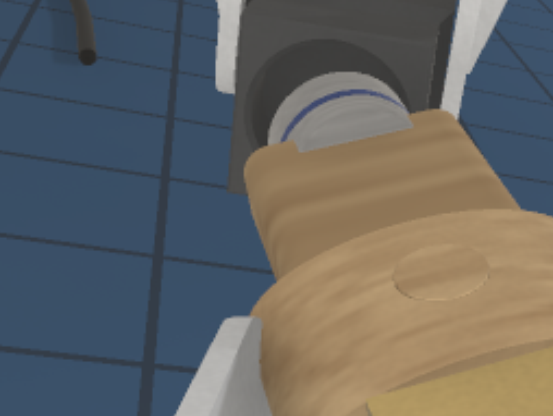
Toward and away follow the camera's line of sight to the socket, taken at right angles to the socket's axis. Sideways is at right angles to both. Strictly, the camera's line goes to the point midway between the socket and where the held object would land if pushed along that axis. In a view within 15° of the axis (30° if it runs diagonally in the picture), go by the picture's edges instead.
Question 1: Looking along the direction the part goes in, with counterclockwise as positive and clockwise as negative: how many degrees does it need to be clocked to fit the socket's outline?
-14.6°

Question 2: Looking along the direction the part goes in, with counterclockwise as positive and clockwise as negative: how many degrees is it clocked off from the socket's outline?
14.6°

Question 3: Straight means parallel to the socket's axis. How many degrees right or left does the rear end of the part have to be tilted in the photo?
21.8° left.

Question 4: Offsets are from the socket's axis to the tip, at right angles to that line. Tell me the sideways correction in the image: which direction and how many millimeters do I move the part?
Left, 2 mm

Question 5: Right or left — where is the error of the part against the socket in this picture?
Right
